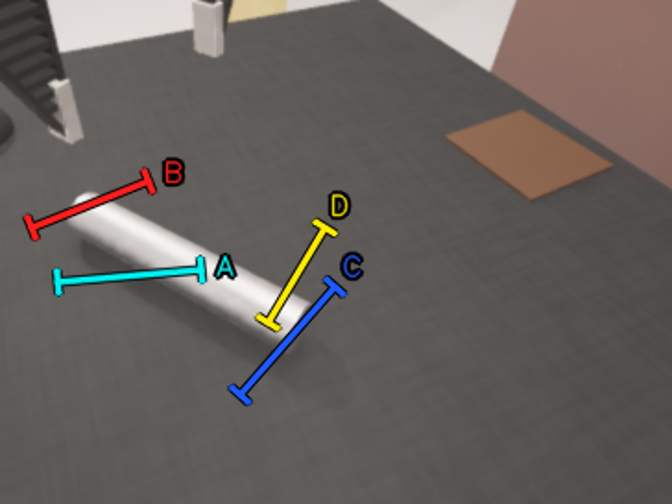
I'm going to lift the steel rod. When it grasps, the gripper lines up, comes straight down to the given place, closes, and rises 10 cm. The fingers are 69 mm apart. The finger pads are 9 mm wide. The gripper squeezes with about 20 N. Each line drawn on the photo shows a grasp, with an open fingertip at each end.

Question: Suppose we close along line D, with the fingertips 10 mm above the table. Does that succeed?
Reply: No.
